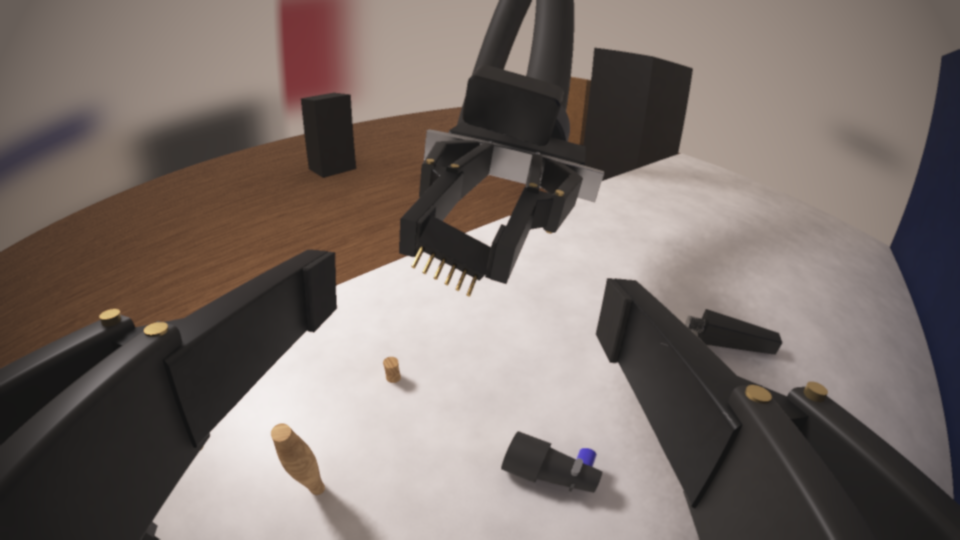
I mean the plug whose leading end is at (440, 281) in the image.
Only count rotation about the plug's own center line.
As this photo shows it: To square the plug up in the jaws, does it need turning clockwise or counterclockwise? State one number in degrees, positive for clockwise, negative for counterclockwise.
-20
